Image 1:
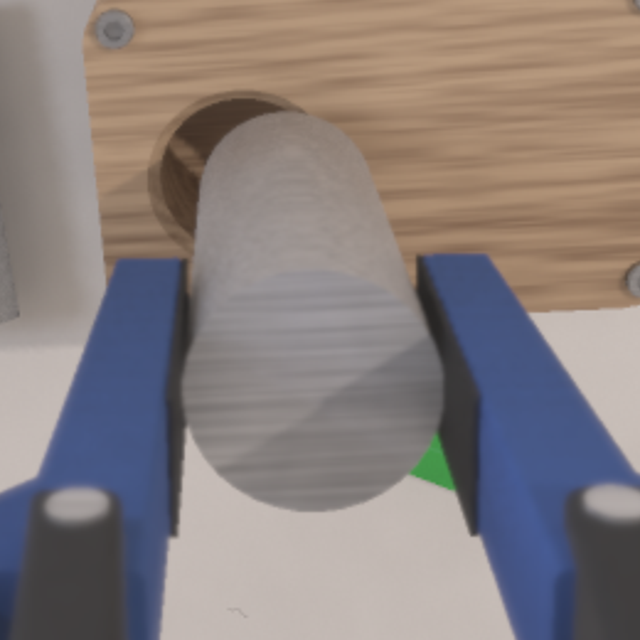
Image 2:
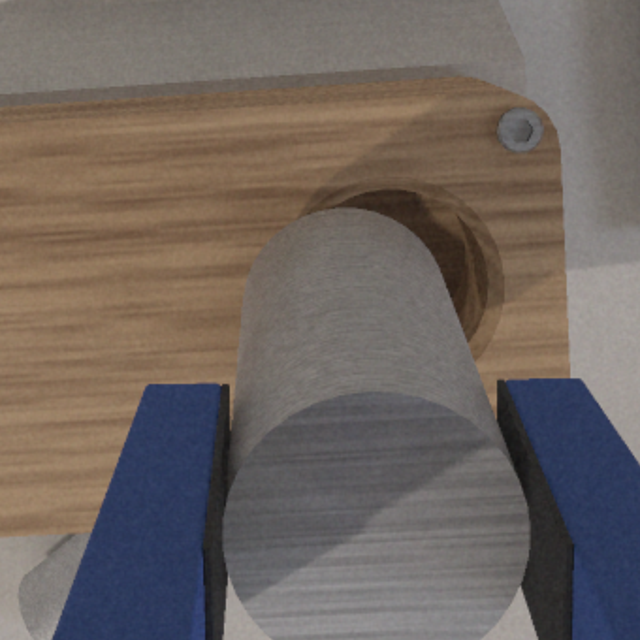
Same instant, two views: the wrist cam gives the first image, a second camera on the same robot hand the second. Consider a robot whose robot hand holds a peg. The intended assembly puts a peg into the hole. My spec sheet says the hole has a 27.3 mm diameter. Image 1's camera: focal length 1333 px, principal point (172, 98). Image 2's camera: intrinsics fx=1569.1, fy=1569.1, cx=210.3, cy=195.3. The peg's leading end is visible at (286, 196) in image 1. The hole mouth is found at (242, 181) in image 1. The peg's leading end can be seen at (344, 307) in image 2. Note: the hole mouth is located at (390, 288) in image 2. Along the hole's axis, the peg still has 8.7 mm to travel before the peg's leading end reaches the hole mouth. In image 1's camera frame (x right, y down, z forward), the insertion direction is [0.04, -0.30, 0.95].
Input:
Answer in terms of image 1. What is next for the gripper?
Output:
Tilt the peg's rear end 5.3 degrees away from the camera, pivoting on its leading end. Shift the peg 6.7 mm left. Then slide it straight in.
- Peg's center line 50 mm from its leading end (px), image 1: (301, 314)
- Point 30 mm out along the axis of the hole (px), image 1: (244, 257)
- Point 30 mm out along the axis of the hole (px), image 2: (407, 333)
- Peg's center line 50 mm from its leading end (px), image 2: (363, 445)
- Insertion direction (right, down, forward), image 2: [0.05, -0.12, 0.99]
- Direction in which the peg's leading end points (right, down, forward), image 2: [0.05, -0.21, 0.98]
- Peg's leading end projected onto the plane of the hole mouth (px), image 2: (342, 295)
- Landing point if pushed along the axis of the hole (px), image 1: (284, 176)

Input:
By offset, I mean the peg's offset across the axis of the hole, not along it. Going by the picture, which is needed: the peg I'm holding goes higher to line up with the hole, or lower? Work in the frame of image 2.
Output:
higher
